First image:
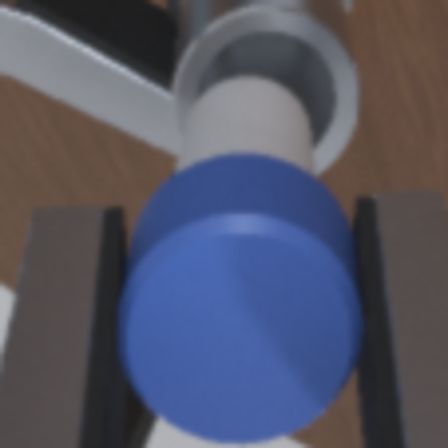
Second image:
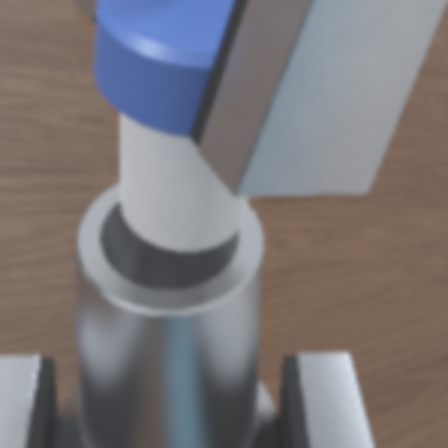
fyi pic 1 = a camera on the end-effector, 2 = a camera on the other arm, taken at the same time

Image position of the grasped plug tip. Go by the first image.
(247, 137)
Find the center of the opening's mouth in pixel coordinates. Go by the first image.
(266, 100)
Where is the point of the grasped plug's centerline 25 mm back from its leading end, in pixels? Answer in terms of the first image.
(239, 331)
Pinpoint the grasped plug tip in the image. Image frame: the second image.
(182, 202)
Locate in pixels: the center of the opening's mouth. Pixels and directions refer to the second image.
(169, 233)
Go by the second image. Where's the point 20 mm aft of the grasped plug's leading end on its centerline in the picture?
(196, 47)
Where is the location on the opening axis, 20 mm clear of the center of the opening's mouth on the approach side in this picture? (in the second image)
(170, 84)
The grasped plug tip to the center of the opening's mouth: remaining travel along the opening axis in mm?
6 mm
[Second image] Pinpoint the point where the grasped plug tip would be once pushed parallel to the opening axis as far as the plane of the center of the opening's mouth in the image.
(182, 245)
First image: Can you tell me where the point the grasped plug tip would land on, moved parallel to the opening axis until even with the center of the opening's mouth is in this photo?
(246, 105)
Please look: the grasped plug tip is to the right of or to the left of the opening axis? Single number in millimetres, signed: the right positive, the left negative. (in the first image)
-2
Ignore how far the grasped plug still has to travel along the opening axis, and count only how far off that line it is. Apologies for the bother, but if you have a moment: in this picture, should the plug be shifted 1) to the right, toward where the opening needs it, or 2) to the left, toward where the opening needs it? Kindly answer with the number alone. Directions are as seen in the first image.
1
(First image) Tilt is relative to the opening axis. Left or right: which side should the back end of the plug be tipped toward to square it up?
Right
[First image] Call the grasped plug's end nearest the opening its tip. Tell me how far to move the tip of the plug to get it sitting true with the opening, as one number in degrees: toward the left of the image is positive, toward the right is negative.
2.4°
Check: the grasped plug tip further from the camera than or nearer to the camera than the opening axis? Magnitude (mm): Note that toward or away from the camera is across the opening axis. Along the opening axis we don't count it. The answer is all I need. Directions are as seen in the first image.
0 mm
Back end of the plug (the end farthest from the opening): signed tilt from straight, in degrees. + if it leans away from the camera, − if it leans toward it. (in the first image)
3.0°
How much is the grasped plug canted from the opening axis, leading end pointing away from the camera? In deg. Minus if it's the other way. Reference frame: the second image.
0.6
